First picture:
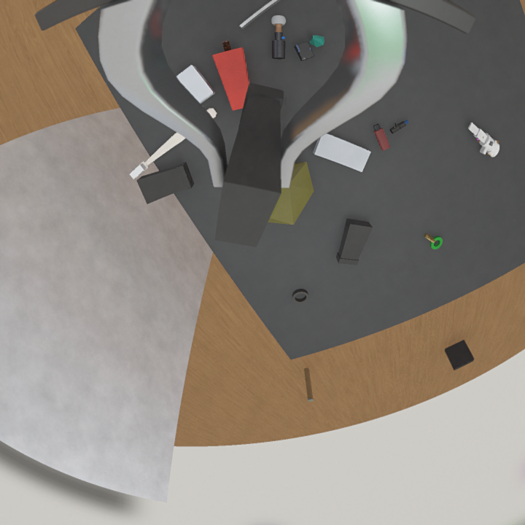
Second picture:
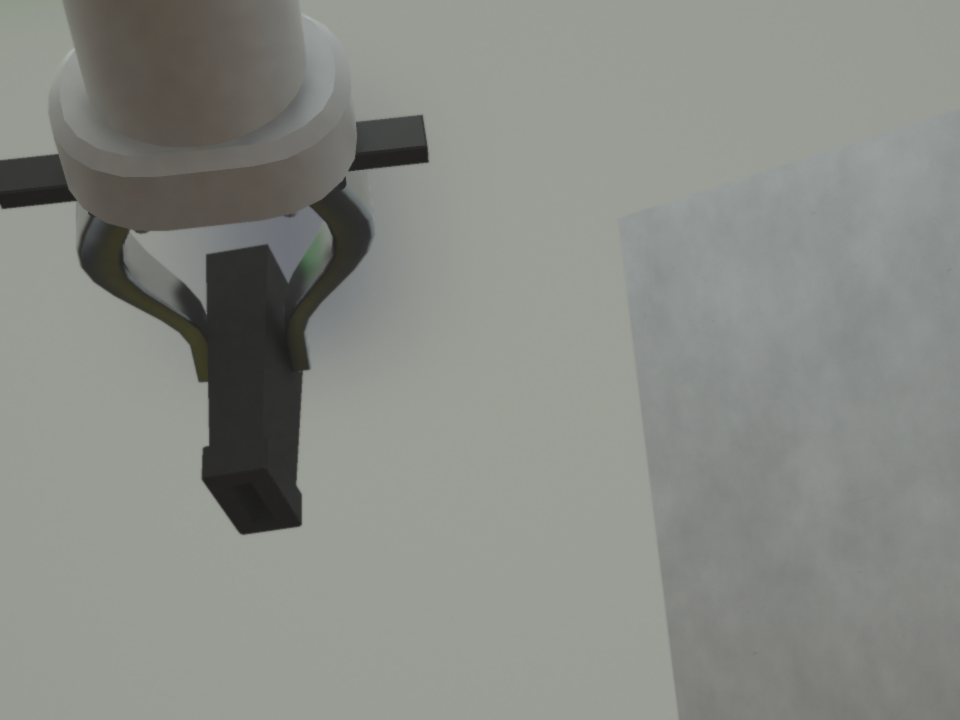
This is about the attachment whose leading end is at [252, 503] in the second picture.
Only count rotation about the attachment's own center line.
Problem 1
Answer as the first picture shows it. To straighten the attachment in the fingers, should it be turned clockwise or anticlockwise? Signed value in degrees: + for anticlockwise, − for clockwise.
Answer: 11.2
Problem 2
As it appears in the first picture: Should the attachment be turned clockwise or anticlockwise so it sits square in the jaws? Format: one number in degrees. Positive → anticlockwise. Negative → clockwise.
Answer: 11.2
